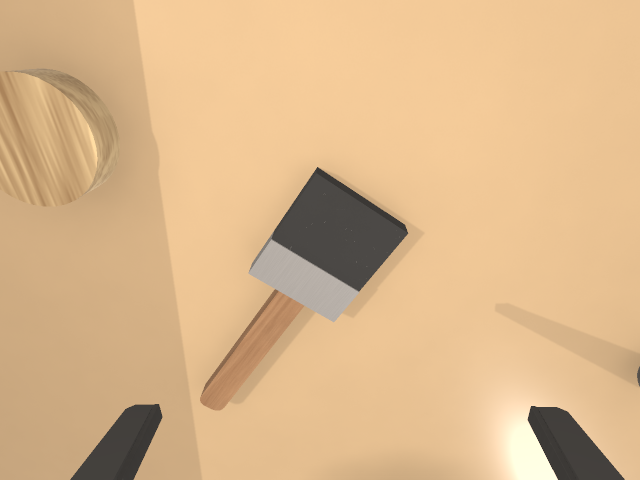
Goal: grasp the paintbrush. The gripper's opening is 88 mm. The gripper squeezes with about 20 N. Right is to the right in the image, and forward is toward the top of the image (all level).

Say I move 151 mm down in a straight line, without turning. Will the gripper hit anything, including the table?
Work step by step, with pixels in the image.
Path of the gripper's tip: (341, 411) to (338, 198)
Height above the table: 145 mm to -7 mm
After 145 mm, a finger hits the table at (419, 197).
Answer: Yes
